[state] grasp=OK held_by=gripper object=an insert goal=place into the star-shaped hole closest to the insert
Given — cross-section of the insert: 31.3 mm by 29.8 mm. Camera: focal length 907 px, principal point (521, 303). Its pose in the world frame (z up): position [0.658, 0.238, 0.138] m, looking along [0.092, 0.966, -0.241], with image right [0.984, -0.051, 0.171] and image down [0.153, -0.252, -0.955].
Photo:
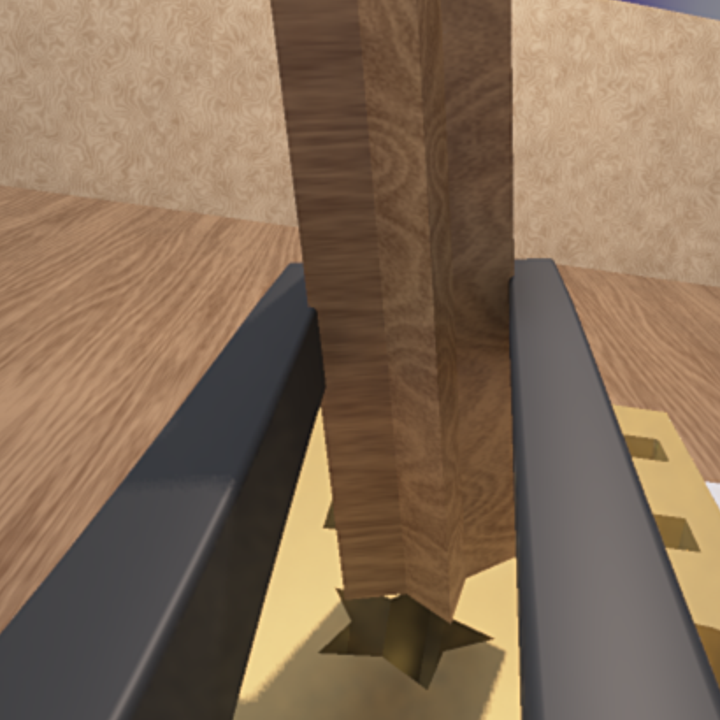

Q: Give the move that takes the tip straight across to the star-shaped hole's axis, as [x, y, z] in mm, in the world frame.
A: [-2.3, -3.9, 0.0]
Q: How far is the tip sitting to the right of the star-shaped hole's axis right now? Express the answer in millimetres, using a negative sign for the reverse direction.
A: 2
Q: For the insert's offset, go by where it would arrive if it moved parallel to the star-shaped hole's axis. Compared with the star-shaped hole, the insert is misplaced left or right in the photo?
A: Right
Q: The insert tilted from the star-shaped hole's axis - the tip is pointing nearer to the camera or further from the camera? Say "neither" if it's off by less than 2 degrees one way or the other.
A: further
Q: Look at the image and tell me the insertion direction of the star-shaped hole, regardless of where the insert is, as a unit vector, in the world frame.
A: [0.00, 0.00, -1.00]
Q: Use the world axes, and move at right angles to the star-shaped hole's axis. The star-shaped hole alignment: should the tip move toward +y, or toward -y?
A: -y
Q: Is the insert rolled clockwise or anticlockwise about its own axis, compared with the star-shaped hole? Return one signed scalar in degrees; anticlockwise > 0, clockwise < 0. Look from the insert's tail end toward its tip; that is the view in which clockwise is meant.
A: 0
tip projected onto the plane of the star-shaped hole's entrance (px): (416, 616)
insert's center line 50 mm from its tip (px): (409, 312)
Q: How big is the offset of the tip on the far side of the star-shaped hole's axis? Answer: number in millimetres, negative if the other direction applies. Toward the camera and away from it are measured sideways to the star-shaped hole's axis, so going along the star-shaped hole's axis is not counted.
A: 4
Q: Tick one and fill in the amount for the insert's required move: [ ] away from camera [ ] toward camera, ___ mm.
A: Toward camera, 4 mm
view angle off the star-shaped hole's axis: 56 degrees
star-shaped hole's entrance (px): (402, 627)
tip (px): (426, 558)
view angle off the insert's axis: 48 degrees
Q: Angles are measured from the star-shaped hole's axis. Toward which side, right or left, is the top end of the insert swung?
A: left
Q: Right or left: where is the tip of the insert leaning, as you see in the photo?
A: right
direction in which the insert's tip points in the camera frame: [0.01, 0.89, 0.45]
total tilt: 16 degrees
